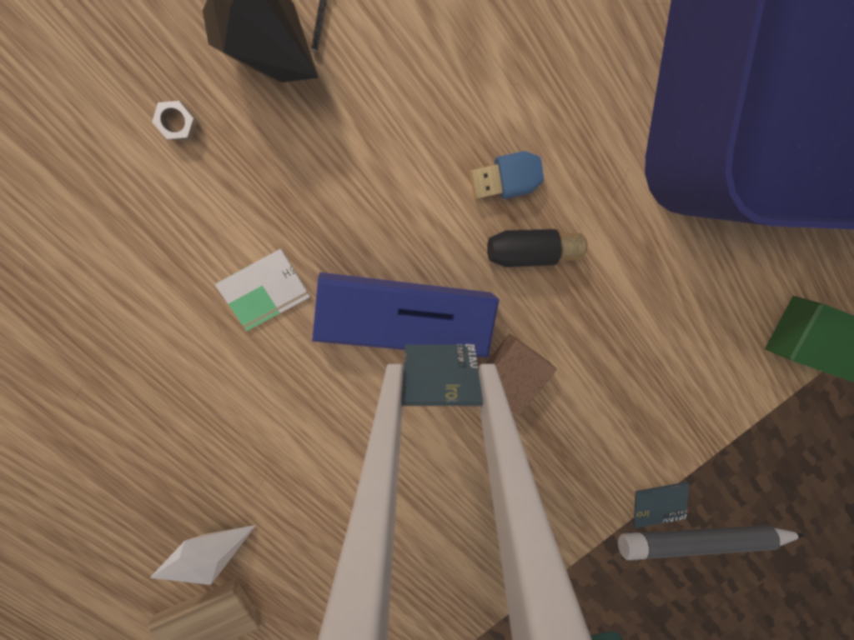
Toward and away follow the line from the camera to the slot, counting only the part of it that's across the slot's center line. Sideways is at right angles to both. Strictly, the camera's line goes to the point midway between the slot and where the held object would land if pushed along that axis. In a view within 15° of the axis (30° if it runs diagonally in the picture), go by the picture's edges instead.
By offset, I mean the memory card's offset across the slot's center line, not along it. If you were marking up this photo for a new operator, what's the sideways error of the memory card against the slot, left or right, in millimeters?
Left, 1 mm
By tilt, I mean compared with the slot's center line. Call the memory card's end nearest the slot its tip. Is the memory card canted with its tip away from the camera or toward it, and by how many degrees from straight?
Tip toward the camera, 6°
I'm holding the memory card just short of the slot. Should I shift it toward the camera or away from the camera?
I should shift it away from the camera.
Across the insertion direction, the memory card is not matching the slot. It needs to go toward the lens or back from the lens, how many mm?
Back from the lens, 2 mm.
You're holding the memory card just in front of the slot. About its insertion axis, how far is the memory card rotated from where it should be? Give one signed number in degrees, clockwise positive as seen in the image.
-10°
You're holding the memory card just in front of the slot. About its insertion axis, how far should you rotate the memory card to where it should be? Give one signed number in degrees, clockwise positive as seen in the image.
+10°
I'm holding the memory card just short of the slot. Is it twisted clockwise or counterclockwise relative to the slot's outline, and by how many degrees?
Counterclockwise, 10 degrees.
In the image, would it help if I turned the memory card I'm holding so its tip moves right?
No
